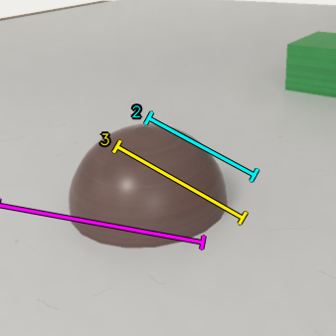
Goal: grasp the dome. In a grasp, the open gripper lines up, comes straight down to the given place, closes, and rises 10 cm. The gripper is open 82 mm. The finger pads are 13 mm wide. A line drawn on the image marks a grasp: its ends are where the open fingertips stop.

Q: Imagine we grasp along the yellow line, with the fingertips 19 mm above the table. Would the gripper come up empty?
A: Yes
